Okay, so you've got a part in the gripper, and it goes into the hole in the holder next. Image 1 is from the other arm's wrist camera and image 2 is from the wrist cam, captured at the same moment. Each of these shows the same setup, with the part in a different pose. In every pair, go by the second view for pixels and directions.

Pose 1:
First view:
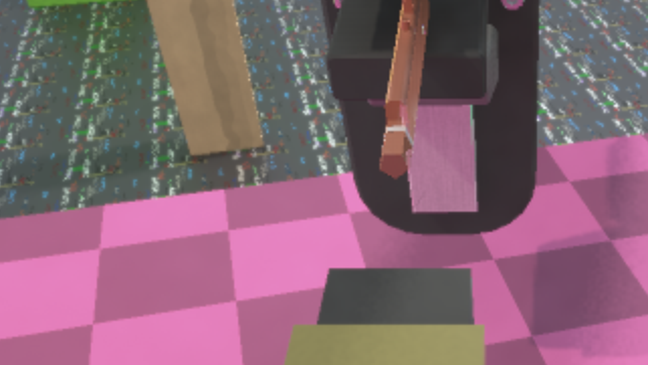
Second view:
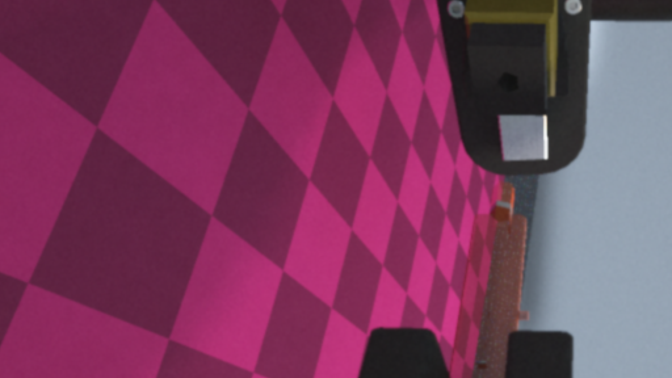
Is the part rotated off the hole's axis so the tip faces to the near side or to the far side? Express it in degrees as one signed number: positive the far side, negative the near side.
-1
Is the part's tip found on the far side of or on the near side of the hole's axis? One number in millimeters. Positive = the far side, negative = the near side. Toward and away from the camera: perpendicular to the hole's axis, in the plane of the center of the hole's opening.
3.4
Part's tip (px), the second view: (504, 188)
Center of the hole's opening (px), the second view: (508, 82)

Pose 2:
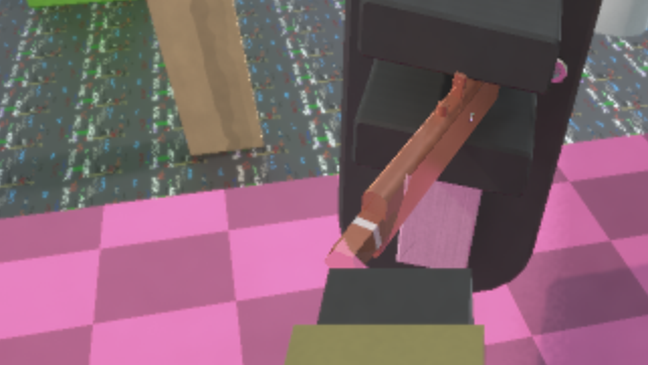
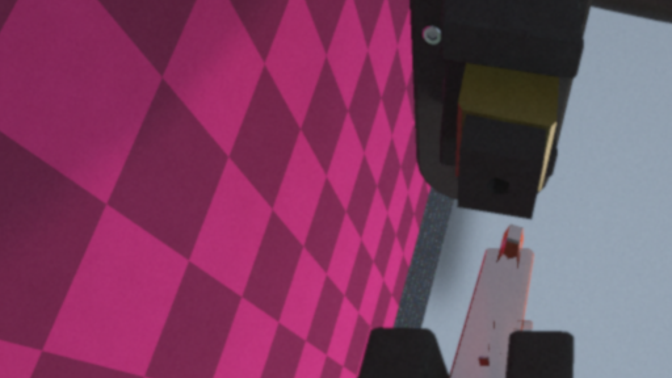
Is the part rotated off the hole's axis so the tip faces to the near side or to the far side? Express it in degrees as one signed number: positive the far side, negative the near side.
18
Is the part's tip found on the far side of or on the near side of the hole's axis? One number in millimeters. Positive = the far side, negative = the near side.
6.9
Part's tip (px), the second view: (514, 232)
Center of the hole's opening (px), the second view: (498, 186)

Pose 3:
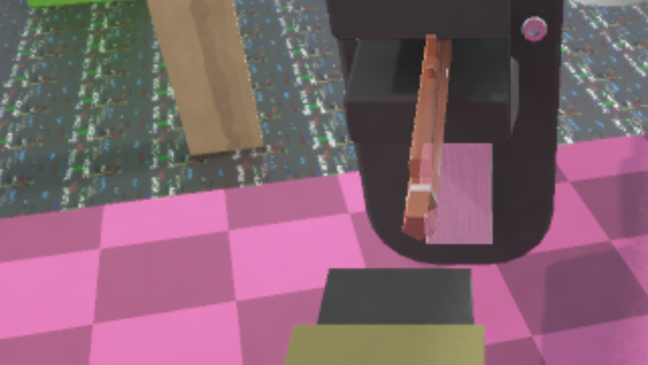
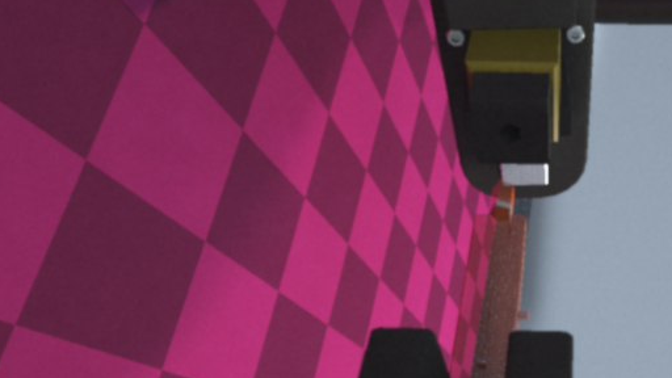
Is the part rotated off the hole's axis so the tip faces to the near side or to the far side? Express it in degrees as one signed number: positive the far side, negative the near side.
0
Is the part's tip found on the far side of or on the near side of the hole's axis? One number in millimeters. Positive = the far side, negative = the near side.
0.0
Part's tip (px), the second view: (504, 188)
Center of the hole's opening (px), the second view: (510, 133)

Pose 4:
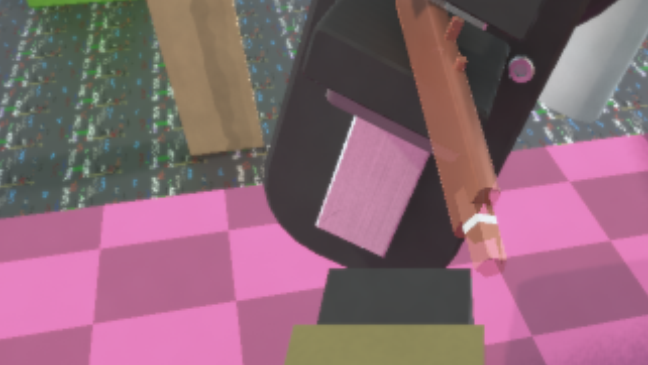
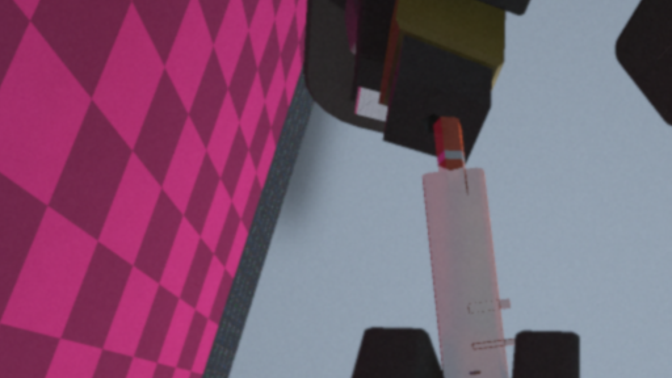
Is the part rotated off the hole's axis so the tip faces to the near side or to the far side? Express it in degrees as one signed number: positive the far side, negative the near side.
-16
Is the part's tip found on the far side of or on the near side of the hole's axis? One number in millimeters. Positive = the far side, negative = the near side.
-8.4
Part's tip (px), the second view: (447, 123)
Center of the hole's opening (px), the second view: (435, 124)

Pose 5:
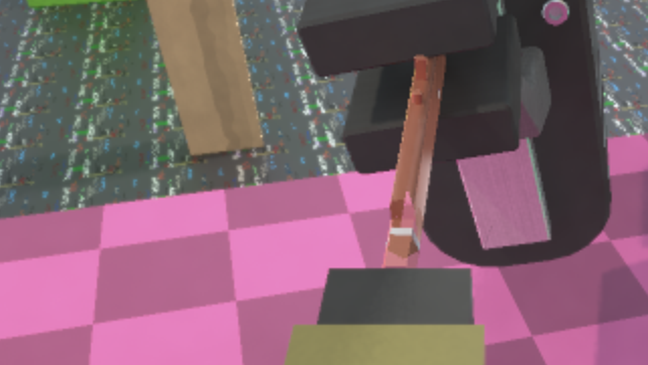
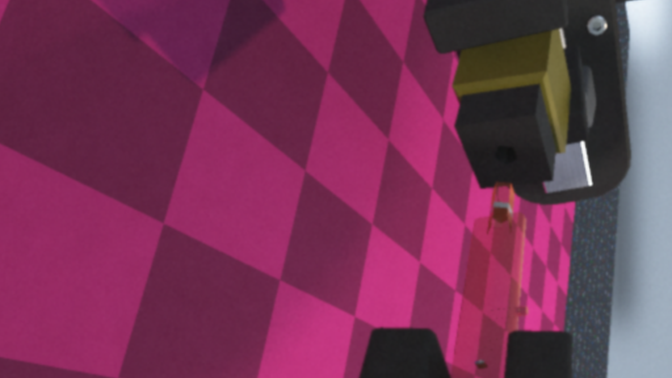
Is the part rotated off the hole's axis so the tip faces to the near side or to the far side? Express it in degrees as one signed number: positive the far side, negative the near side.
3
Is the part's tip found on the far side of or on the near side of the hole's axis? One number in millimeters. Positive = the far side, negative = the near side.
1.6
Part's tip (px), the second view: (503, 189)
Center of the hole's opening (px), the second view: (505, 154)
